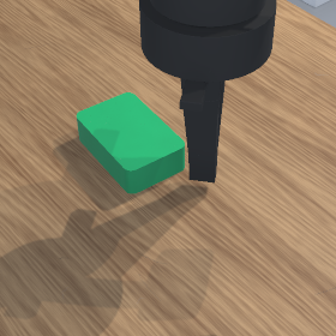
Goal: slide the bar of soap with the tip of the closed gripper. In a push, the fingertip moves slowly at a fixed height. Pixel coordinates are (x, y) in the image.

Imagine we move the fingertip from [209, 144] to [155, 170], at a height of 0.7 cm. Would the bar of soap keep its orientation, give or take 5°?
No
